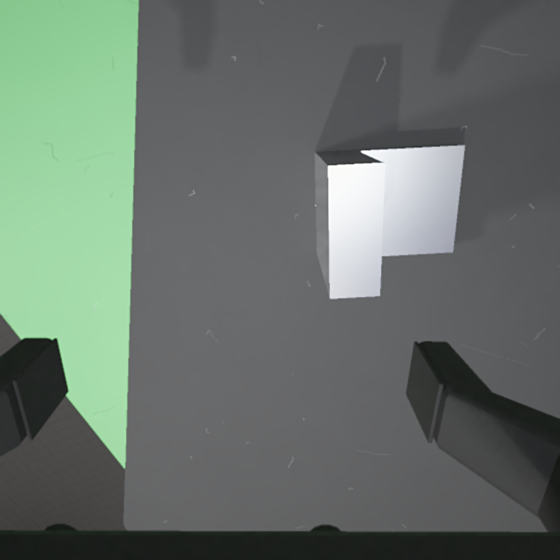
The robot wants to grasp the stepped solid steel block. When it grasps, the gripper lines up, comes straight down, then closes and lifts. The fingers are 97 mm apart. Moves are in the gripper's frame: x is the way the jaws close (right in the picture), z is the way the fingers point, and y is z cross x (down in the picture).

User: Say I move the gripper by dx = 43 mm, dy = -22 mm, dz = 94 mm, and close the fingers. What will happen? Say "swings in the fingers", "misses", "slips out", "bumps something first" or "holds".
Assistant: holds

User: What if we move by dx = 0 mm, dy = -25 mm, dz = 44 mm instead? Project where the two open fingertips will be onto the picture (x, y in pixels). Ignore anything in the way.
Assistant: (110, 235) and (381, 239)

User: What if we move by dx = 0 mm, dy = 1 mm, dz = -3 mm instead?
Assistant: (59, 374) and (412, 377)
